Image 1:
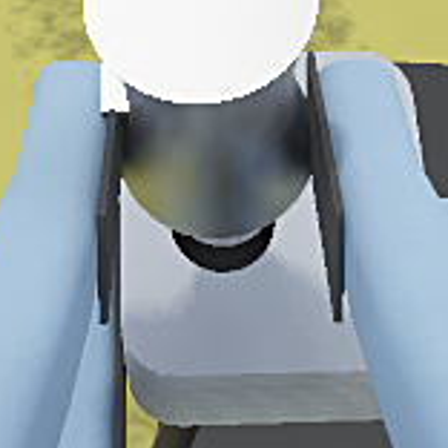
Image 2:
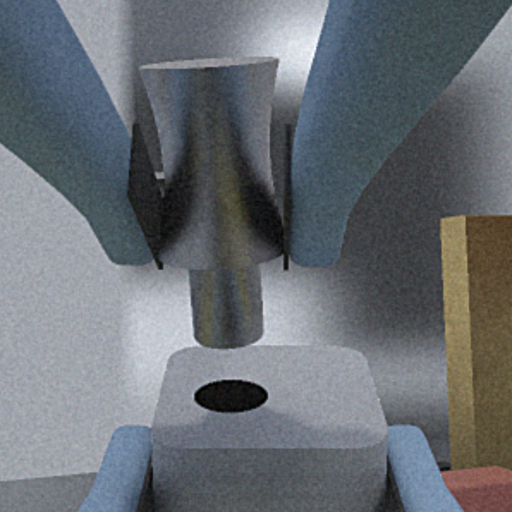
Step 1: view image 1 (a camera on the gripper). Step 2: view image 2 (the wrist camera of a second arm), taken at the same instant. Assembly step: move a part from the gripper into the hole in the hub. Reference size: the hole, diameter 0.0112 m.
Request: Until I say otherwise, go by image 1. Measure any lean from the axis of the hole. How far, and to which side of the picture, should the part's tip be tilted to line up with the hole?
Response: 3° to the left
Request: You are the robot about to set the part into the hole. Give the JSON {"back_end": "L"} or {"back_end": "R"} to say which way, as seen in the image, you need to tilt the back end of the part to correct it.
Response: {"back_end": "R"}
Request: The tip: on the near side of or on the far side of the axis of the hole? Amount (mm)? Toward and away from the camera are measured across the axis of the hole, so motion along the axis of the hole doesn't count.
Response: near side, 1.9 mm
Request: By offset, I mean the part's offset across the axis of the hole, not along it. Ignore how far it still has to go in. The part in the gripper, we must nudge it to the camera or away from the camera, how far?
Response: Away from the camera, 1.9 mm.
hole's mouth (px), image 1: (222, 218)
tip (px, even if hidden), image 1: (223, 196)
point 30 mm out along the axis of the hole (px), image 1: (226, 86)
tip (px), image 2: (229, 335)
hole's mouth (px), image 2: (231, 395)
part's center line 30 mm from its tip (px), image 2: (214, 130)
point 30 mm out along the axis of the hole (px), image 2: (229, 201)
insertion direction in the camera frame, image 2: [0.00, 0.97, 0.26]
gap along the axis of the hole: 10.4 mm
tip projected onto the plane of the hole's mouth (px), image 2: (229, 401)
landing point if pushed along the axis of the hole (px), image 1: (221, 236)
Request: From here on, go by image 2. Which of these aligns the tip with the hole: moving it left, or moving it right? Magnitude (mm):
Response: right, 0.2 mm
